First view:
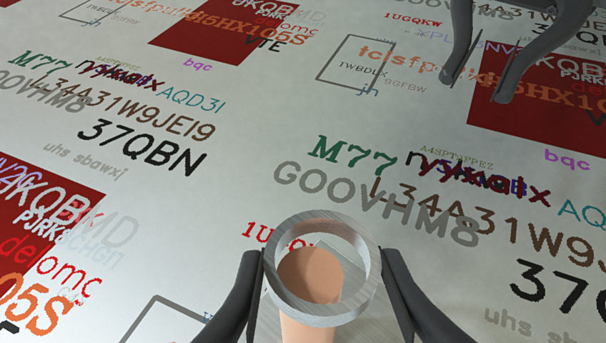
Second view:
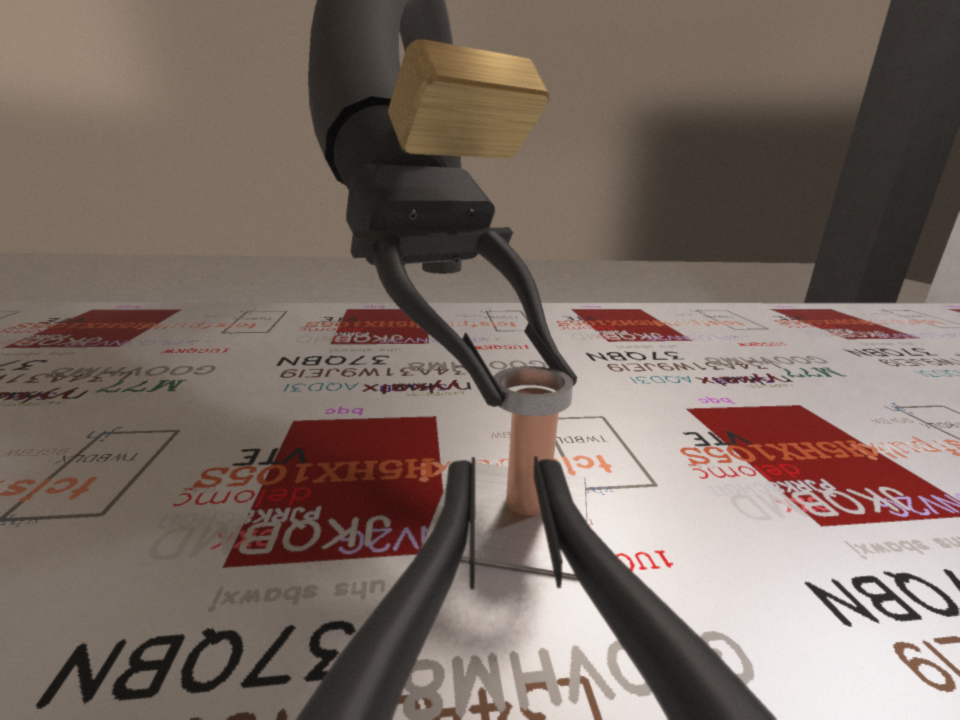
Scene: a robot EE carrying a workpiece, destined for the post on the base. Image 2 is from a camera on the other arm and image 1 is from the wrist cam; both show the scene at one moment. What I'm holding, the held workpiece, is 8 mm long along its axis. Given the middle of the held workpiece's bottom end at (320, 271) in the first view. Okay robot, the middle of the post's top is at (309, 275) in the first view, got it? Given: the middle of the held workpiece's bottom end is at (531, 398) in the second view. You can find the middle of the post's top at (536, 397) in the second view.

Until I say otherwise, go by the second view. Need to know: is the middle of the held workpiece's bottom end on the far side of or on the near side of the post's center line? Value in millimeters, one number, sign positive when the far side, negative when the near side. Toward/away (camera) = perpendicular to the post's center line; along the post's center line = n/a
-3.0
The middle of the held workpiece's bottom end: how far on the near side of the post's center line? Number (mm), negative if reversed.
3.0
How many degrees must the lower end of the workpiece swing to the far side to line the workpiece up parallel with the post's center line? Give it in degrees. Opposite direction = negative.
0
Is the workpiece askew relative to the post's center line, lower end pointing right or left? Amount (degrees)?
2 degrees right
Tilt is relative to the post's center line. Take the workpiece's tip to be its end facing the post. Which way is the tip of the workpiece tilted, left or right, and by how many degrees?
Right, 2 degrees
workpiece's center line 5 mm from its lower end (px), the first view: (321, 263)
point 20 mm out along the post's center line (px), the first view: (310, 239)
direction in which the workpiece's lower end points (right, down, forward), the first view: [-0.02, 0.67, 0.74]
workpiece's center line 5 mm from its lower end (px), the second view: (531, 387)
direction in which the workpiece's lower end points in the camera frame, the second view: [0.00, 0.94, 0.35]
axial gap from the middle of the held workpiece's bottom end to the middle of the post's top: 0.8 mm
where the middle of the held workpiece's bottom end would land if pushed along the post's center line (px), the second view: (531, 399)
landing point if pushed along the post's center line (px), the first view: (320, 272)
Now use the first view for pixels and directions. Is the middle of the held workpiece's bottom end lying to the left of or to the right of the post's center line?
right
